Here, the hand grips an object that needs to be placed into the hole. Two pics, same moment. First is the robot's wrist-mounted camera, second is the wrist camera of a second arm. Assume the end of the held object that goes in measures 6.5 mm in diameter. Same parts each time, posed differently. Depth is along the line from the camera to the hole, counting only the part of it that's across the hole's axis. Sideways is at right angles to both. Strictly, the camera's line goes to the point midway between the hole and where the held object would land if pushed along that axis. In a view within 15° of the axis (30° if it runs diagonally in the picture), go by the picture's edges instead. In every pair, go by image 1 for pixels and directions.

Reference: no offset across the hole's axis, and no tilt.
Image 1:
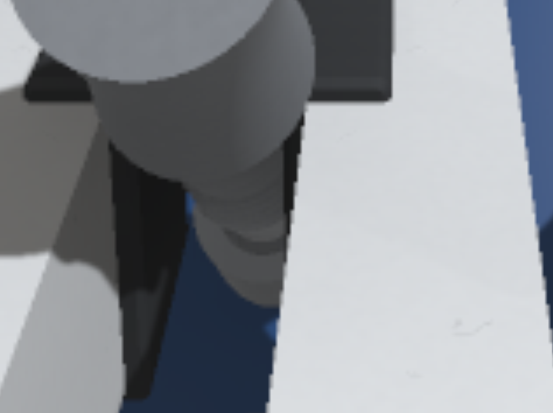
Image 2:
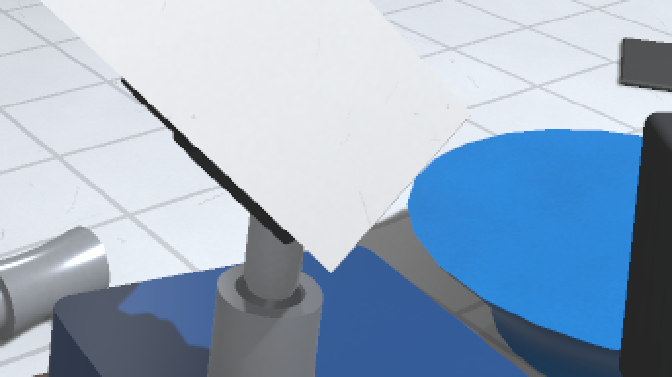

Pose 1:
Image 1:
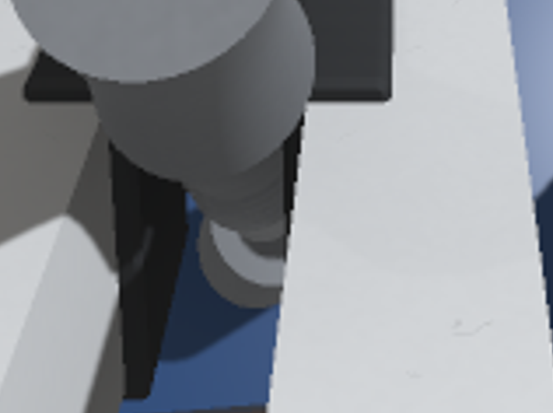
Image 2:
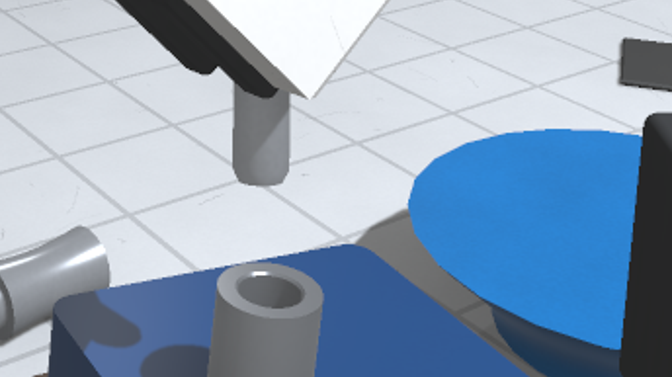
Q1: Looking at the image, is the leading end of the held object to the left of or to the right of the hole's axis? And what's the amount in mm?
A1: 2 mm left
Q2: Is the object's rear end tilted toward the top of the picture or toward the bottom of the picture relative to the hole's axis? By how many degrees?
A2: 0°
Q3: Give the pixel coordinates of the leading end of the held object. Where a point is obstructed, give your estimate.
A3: [264, 203]
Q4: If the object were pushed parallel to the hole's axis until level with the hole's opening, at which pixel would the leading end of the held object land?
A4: [249, 230]

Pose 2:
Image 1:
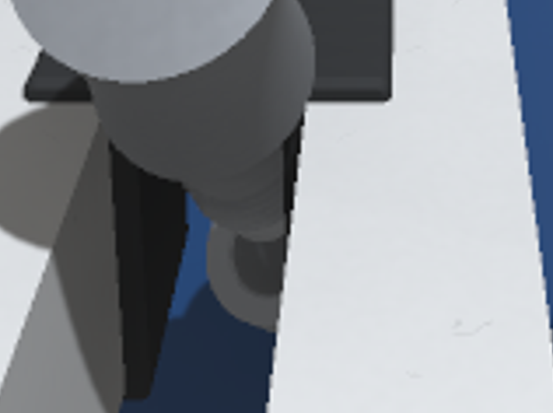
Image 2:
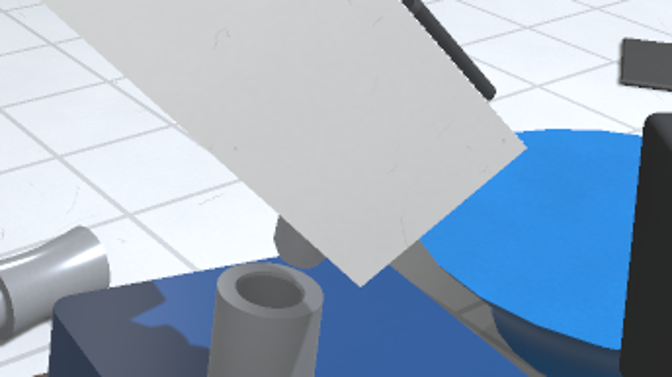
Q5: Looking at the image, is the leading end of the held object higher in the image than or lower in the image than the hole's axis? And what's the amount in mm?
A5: 3 mm higher
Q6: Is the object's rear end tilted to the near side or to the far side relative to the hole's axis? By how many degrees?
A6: 12° to the near side
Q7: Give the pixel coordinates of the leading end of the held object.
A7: [264, 203]
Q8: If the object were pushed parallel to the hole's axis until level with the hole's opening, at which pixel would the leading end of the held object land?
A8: [281, 214]

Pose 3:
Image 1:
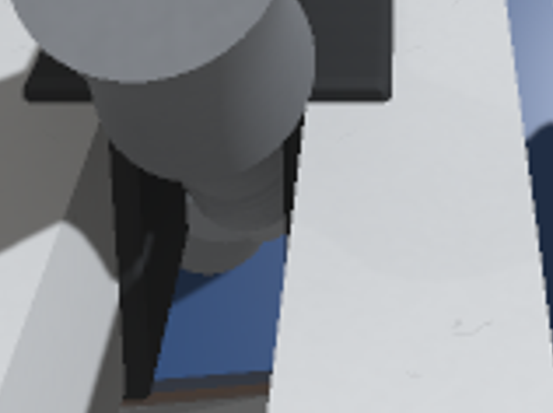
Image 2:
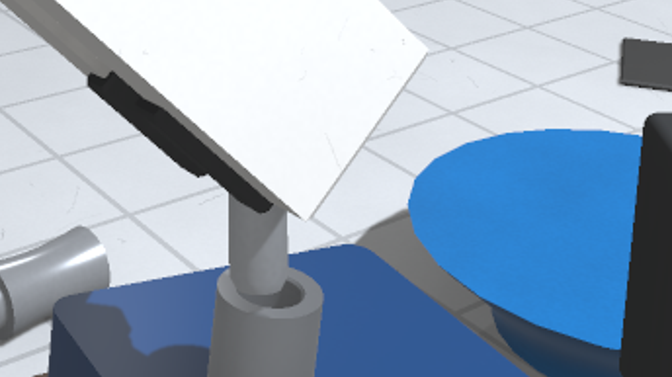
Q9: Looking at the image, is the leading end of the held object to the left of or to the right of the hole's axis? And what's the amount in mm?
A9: 3 mm right
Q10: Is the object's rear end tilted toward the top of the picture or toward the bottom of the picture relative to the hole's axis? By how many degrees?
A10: 1° down
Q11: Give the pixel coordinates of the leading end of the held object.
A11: [264, 203]
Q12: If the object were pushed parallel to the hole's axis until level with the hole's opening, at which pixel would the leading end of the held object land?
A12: [261, 210]
